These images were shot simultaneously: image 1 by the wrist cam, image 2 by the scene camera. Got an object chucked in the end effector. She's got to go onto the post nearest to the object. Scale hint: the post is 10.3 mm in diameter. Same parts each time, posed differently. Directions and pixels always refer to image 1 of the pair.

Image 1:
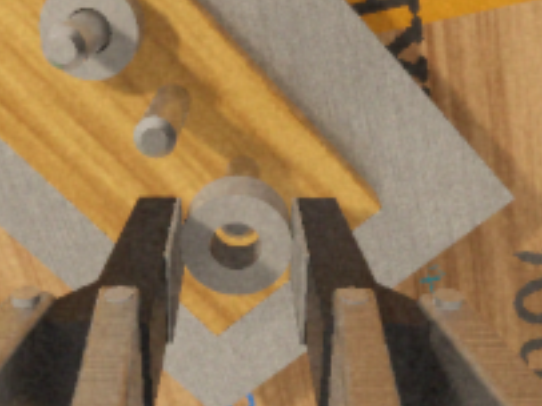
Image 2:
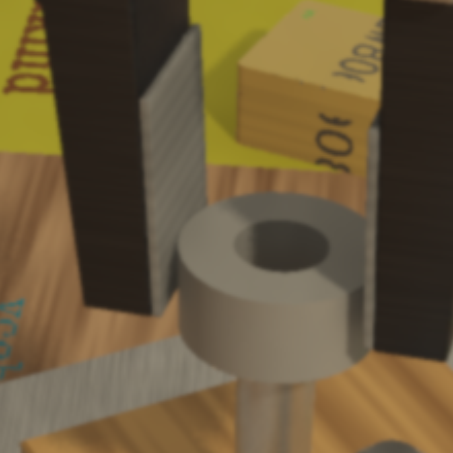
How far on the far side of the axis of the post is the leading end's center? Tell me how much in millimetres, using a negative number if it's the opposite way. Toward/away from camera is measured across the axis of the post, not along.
0.0
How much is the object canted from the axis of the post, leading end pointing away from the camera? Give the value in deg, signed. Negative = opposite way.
0
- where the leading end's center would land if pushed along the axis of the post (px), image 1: (238, 223)
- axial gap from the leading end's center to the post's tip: 0.5 mm

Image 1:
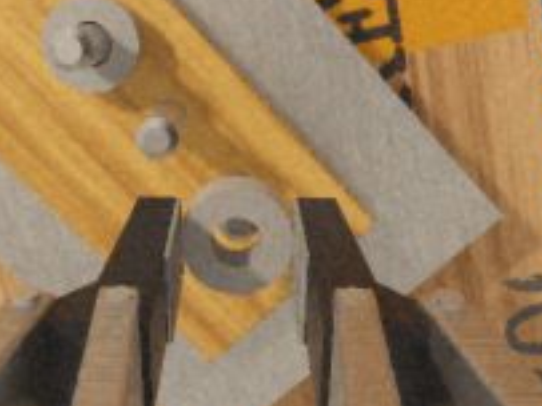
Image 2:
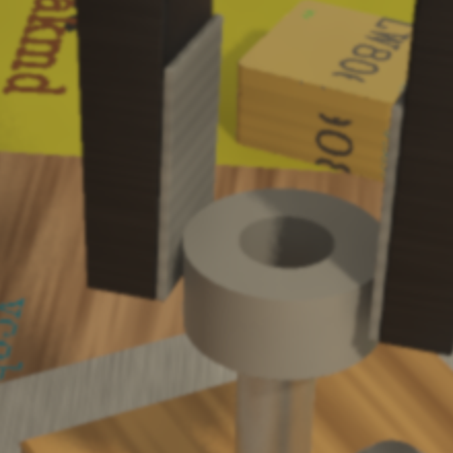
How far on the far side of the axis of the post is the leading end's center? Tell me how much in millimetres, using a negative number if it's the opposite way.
0.1
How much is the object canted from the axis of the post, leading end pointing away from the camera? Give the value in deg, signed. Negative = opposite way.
0
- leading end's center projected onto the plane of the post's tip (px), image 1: (236, 225)
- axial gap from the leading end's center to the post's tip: 1.1 mm

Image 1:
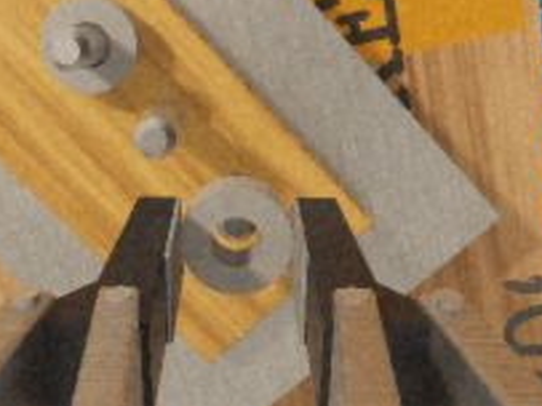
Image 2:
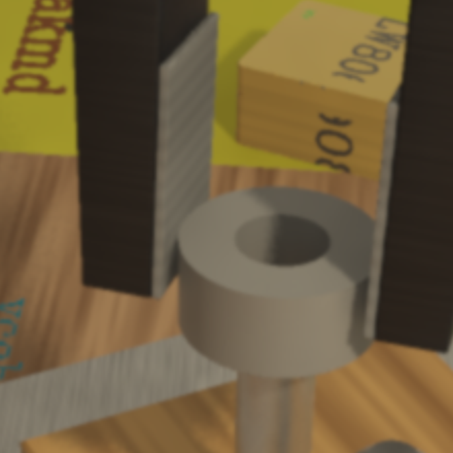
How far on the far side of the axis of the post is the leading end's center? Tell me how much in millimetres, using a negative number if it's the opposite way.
0.0
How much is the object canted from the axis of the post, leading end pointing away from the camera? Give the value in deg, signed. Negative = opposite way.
0
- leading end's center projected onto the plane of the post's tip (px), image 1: (236, 225)
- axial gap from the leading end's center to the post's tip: 1.3 mm
